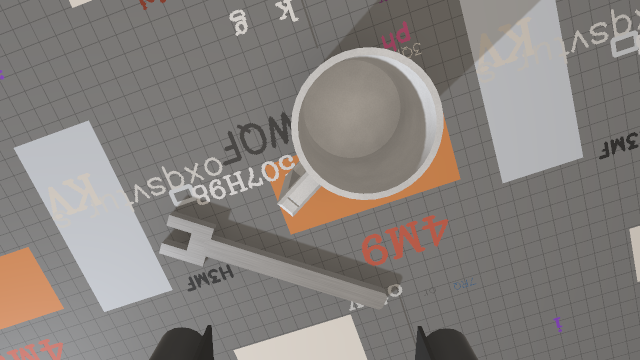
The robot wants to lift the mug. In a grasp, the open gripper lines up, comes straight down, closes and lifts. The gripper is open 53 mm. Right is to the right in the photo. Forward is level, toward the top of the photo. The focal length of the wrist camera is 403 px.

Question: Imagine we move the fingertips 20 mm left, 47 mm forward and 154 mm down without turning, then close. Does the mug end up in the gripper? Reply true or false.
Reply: true
